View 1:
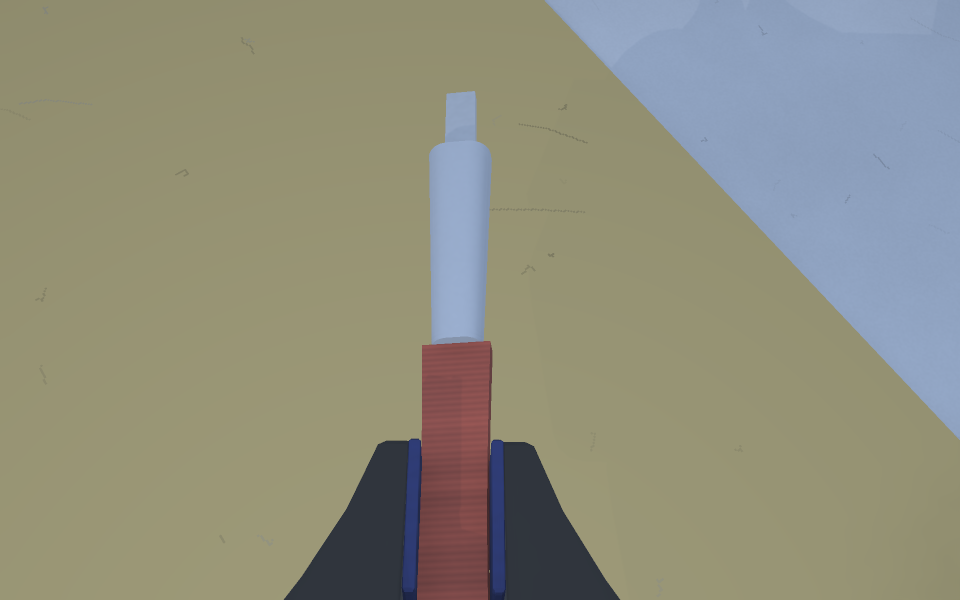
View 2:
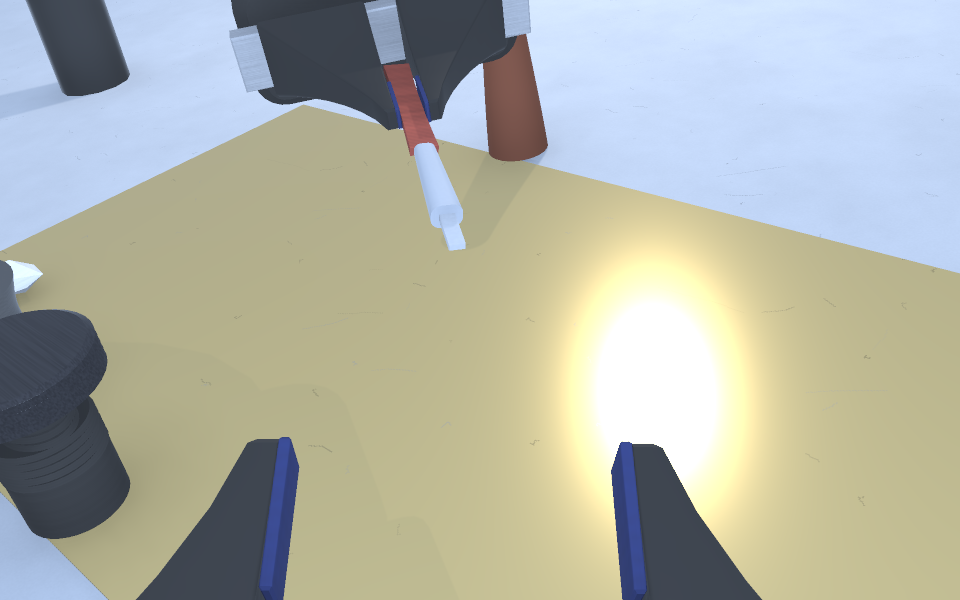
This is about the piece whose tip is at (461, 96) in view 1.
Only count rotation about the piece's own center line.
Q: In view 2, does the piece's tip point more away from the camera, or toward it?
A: Toward

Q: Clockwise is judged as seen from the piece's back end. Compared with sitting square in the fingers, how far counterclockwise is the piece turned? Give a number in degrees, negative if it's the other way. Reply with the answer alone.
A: 8

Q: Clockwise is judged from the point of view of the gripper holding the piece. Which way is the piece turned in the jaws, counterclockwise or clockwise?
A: Counterclockwise
